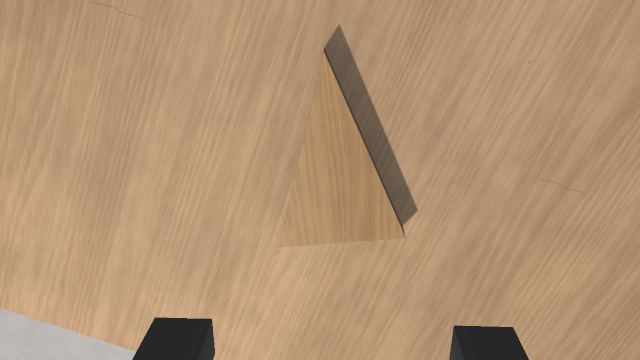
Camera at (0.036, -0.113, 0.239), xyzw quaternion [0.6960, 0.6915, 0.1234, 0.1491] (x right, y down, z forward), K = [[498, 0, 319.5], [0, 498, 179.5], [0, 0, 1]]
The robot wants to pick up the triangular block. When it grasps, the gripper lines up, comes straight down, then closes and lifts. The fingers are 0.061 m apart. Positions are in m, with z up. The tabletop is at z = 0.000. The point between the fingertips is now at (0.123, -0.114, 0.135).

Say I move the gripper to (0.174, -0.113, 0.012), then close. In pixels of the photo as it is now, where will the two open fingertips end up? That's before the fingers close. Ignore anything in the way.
(279, 257) and (395, 260)

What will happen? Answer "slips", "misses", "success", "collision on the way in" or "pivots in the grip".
misses

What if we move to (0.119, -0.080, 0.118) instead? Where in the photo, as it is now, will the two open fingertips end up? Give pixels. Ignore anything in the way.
(344, 287) and (560, 293)

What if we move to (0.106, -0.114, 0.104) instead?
(233, 222) and (433, 226)

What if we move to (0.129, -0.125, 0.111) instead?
(199, 298) and (397, 303)

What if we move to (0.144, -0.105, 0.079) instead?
(277, 282) and (439, 286)

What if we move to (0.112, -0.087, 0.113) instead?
(320, 253) and (532, 258)

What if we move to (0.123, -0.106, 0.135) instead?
(244, 336) and (482, 342)

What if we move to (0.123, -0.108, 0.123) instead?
(247, 307) and (465, 313)
